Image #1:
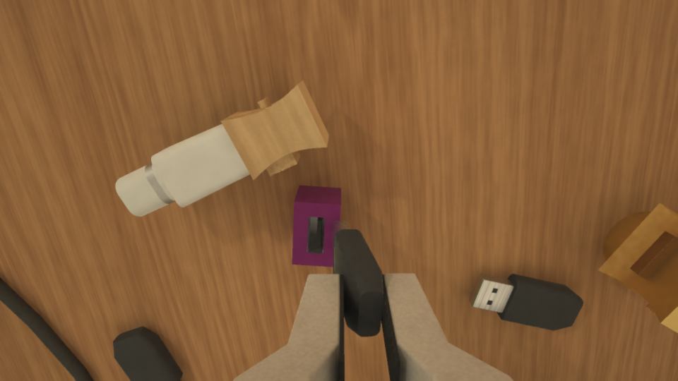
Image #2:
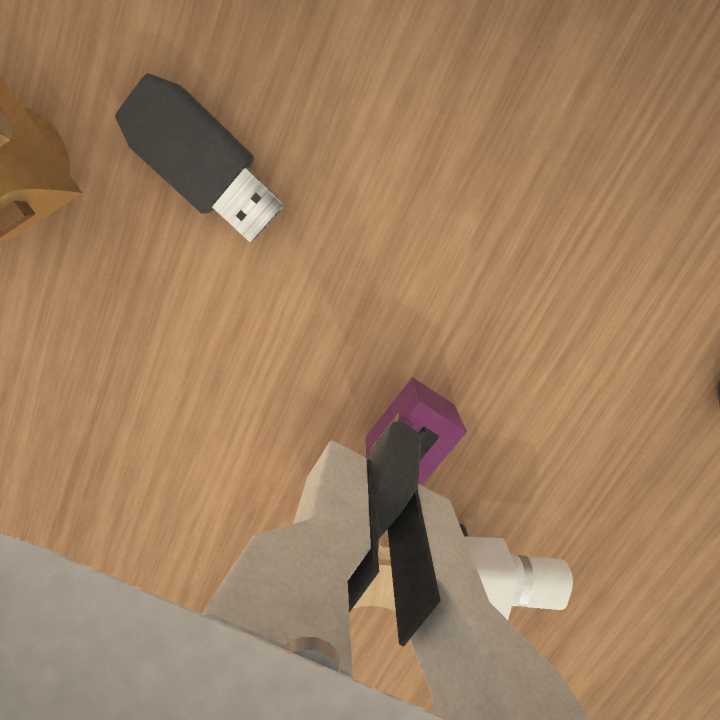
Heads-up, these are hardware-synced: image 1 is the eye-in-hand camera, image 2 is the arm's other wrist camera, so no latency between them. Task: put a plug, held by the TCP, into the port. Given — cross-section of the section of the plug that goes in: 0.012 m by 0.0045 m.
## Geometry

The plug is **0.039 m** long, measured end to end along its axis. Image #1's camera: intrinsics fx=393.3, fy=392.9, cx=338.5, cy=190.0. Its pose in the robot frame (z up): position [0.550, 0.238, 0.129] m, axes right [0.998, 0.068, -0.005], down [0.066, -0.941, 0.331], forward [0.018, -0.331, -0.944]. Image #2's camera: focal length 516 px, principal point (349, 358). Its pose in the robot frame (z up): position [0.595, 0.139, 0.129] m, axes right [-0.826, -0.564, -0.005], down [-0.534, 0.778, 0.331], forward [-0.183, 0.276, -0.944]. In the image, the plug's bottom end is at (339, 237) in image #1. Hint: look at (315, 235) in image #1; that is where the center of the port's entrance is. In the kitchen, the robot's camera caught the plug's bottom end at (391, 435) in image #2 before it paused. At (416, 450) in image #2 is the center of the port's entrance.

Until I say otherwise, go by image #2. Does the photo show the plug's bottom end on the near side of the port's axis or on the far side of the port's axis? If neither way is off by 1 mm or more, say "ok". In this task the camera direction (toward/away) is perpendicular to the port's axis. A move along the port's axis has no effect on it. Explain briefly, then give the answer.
Image #2: tip at (391, 435), port at (416, 450)
Image #1: tip at (339, 237), port at (315, 235)
Let g be the gap along the axis, d the offset away from image #2's camera, and s the offset to the right in image #2
s ≈ -5.2 mm
In image #2 it looks -4.5 mm out along the axis: 0.5 g + 0.86 d + 0.03 s = -4.5
In image #1 it looks -0.3 mm out along the axis: 0.44 g - 0.57 d + 0.69 s = -0.3
Solving: g = 0.5 mm, d = -5.4 mm
So: Near side
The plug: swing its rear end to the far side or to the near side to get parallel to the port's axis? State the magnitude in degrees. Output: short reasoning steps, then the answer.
Tip at (391, 435)
30 mm back along its center line: (379, 495)
If it were straight, that would be at (403, 511)
The difference has a component of 17.7 px to the near side
At about 4.53 px/mm, that's 17.7 / 4.53 = 3.9 mm
Its rear end leans asin(3.9 / 30) = 7° that way, so its tip points to the far side
So: Far side, 7 degrees
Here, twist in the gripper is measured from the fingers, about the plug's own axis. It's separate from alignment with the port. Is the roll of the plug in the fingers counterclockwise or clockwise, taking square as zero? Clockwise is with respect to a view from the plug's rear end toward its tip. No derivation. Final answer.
Clockwise
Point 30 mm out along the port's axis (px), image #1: (308, 289)
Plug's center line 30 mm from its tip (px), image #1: (361, 292)
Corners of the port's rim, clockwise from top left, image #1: (308, 216), (325, 217), (322, 253), (306, 252)
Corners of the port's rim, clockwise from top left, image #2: (423, 425), (440, 436), (409, 473), (392, 463)
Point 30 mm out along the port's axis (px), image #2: (434, 527)
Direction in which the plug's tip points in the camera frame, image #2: [0.16, -0.23, 0.96]
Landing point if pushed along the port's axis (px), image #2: (391, 434)
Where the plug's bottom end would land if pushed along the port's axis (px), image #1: (339, 236)
